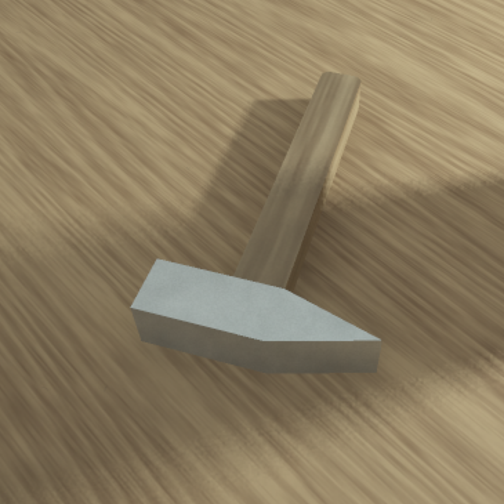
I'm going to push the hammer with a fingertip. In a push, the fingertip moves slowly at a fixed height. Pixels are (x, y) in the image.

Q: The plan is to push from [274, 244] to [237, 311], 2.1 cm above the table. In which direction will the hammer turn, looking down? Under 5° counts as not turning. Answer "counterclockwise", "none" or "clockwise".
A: none
